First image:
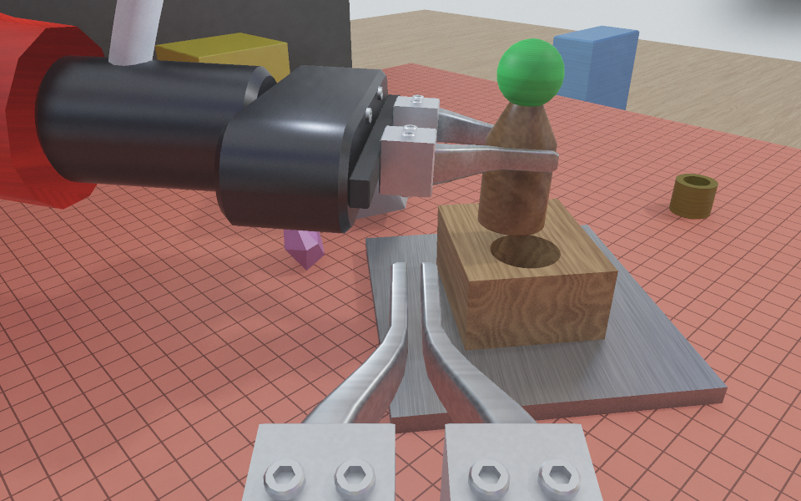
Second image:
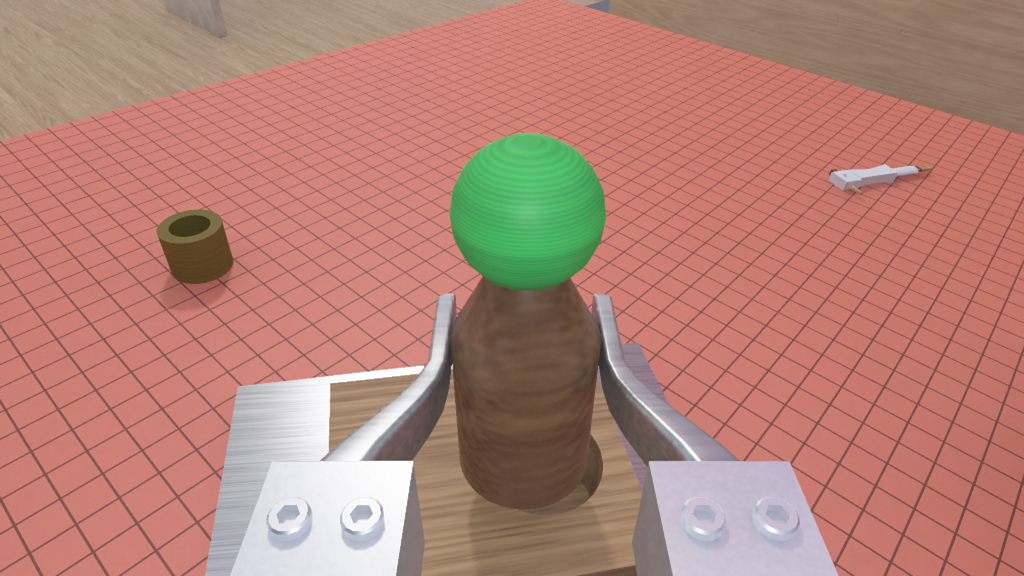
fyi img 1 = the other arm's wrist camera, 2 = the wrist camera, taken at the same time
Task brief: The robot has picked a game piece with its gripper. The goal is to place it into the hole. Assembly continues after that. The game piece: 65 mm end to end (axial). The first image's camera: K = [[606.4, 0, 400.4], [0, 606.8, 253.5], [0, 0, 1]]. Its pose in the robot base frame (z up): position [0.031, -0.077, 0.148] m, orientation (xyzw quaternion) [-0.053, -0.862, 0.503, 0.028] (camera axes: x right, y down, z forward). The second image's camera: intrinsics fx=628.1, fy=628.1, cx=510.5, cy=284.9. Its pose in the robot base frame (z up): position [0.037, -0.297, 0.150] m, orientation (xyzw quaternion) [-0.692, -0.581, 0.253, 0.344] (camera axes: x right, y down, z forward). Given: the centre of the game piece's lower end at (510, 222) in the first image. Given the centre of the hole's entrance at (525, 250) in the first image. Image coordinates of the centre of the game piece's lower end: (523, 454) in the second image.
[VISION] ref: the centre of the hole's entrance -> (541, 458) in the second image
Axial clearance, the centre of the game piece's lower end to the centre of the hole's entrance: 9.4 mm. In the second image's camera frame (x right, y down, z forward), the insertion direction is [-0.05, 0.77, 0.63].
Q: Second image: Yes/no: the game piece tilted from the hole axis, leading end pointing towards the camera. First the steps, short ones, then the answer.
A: If it were straight, the game piece would be seen about 36° from end-on
It's seen about 38° from end-on
Its rear end leans 38 - 36 = 2° away from the camera, so its leading end points towards the camera
Final answer: yes

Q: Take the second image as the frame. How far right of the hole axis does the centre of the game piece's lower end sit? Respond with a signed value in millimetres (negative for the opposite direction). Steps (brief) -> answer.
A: Leading end at (523, 454), hole at (541, 458)
Gap along the axis ≈ 9.4 mm
Pushed straight in, it lands at (520, 482)
Its miss has a component of 18.1 px left
Scale that way ≈ 4.81 px/mm
Offset = 18.1 / 4.81 = 3.8 mm
Final answer: -3.8

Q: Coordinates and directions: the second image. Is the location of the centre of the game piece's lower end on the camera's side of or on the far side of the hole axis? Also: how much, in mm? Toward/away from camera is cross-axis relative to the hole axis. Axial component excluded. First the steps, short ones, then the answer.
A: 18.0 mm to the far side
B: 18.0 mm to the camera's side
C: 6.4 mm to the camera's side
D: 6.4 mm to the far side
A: The second image: leading end at (523, 454), hole at (541, 458)
The first image: leading end at (510, 222), hole at (525, 250)
Let g be the gap along the axis, d the offset away from the second image's camera, and s the offset to the right in the second image
s ≈ -3.8 mm
In the second image it looks 0.2 mm out along the axis: 0.58 g + 0.81 d + 0.02 s = 0.2
In the first image it looks 10.0 mm out along the axis: 0.88 g + 0.01 d - 0.48 s = 10.0
Solving: g = 9.4 mm, d = -6.4 mm
Final answer: C

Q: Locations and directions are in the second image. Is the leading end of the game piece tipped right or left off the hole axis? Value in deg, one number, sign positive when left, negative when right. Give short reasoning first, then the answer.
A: Leading end at (523, 454)
50 mm back along its center line: (527, 238)
If it were straight, that would be at (544, 247)
The difference has a component of 18.6 px left
At about 6.85 px/mm, that's 18.6 / 6.85 = 2.7 mm
Its rear end leans asin(2.7 / 50) = 3° that way, so its leading end points right
Final answer: -3
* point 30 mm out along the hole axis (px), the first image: (533, 175)
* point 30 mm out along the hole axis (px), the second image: (554, 360)
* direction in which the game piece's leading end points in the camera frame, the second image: [0.00, 0.80, 0.60]
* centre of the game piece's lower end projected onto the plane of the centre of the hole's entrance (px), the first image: (508, 244)
